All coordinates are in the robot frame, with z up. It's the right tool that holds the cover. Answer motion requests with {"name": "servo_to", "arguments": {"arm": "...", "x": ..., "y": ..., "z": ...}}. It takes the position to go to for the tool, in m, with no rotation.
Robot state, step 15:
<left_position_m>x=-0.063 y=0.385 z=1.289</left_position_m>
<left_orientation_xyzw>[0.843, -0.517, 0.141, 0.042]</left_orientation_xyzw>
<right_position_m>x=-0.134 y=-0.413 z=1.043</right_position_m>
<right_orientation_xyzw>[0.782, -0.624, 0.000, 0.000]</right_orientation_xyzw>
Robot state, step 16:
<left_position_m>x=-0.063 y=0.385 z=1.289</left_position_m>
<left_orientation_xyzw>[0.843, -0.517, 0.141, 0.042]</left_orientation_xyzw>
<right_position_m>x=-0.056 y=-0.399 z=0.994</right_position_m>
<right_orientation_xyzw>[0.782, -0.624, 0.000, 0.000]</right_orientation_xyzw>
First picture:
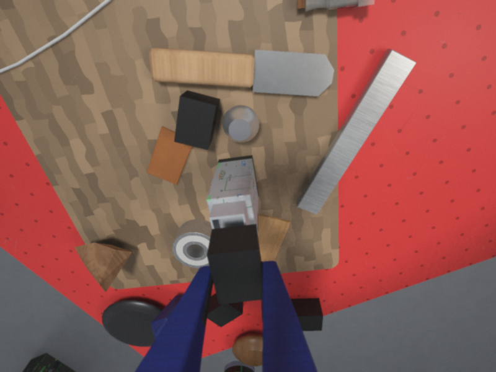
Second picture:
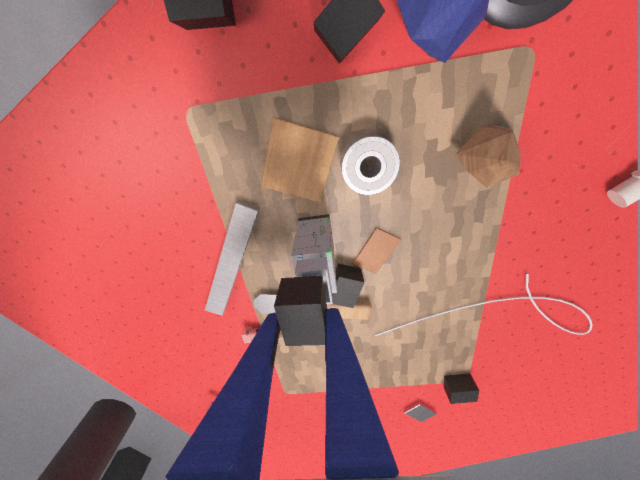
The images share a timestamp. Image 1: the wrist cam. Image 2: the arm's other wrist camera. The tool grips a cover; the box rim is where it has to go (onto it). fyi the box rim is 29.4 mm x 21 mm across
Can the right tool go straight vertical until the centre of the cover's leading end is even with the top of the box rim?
{"name": "servo_to", "arguments": {"arm": "right", "x": -0.056, "y": -0.399, "z": 0.983}}
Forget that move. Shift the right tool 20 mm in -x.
{"name": "servo_to", "arguments": {"arm": "right", "x": -0.076, "y": -0.399, "z": 0.994}}
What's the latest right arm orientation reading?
[0.782, -0.624, 0.000, 0.000]
